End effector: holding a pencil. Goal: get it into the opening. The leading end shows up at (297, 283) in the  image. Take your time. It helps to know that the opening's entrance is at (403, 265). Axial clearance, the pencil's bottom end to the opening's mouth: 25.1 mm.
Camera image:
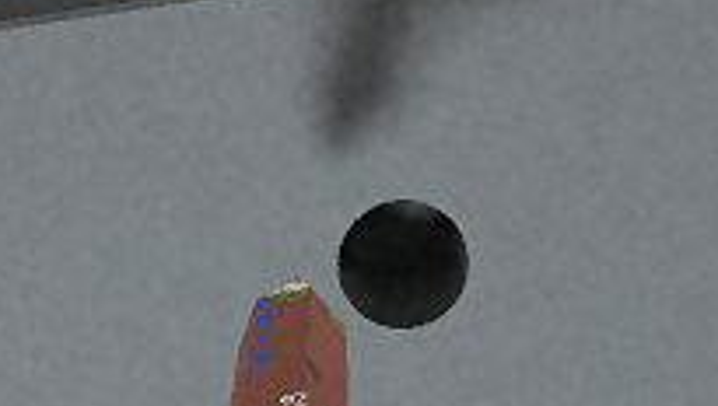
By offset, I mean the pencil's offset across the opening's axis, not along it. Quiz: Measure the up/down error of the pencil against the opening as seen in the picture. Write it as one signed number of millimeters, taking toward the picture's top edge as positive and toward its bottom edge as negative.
+4 mm
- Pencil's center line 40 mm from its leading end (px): (288, 398)
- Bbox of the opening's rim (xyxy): [337, 199, 469, 329]
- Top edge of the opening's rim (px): (403, 199)
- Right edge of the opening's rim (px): (469, 264)
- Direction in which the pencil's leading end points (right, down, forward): [0.00, -0.36, 0.93]
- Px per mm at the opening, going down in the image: 8.8
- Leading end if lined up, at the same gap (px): (413, 325)
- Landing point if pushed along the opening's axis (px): (298, 227)
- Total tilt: 1.2 deg
